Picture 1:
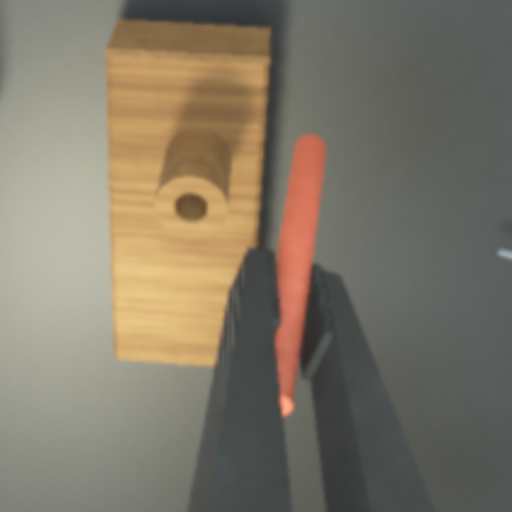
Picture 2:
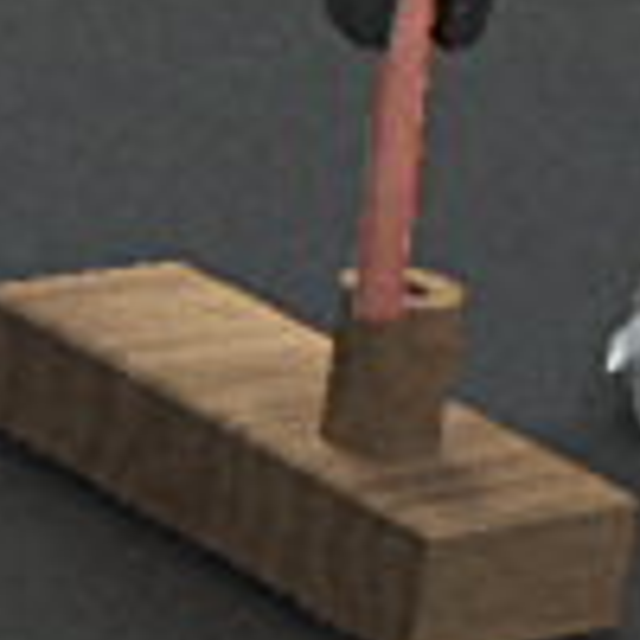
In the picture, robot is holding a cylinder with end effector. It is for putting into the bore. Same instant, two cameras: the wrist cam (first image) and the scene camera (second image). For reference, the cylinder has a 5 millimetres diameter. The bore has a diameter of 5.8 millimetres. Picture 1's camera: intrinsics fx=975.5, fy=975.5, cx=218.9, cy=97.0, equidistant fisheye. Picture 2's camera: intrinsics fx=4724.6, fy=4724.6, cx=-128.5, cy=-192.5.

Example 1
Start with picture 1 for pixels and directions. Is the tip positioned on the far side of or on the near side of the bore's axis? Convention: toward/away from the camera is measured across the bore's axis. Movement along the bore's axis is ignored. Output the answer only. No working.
Near side

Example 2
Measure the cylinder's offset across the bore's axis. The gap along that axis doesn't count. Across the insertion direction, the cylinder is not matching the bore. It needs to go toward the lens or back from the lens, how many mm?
Back from the lens, 16.4 mm.

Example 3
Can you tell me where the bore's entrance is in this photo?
[191, 207]

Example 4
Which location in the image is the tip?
[311, 140]

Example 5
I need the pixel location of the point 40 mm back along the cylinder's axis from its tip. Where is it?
[283, 333]

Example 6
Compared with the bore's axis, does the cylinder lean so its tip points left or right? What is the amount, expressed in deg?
Right, 5.6°

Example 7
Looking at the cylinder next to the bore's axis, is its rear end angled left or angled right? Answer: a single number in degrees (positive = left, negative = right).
5.6

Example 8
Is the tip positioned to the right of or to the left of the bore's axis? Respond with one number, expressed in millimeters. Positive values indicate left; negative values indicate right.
-19.3

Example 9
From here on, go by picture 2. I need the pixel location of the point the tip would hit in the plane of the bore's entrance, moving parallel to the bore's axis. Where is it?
[370, 360]

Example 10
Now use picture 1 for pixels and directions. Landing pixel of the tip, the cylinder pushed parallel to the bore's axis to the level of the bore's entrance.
[311, 131]

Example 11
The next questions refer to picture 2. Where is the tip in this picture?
[374, 331]

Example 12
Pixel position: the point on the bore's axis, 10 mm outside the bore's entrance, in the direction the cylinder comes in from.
[417, 193]

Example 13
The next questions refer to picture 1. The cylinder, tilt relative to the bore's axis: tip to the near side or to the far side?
Near side

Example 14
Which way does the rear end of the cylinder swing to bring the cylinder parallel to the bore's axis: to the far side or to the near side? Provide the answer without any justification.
Near side

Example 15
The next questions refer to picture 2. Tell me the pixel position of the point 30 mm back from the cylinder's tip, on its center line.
[404, 25]

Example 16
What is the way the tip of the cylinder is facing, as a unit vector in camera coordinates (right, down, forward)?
[-0.09, 1.00, 0.02]

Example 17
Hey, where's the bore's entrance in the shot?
[402, 286]

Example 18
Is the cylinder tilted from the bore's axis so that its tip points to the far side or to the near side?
Near side

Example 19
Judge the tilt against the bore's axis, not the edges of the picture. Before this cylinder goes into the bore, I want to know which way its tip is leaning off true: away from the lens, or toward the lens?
Toward the lens

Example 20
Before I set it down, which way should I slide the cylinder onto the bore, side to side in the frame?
Right
